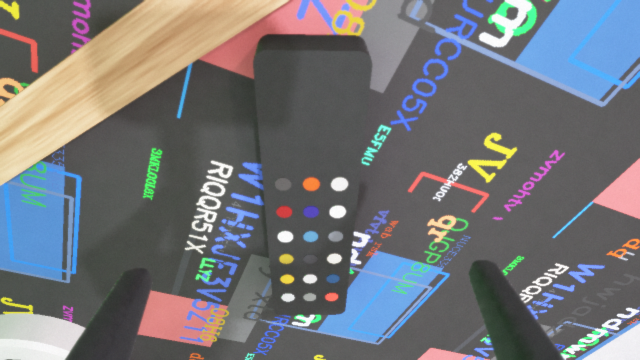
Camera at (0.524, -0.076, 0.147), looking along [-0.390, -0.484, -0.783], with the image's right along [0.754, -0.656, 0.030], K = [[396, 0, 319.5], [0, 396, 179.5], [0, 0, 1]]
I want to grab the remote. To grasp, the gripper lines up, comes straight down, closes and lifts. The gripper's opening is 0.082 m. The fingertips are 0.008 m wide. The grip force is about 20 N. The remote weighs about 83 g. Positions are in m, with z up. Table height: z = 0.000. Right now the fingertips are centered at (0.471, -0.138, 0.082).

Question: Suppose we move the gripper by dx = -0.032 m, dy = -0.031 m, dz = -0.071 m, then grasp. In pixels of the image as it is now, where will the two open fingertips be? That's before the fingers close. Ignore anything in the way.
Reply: (213, 212) and (389, 209)

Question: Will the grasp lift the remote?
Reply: Yes.
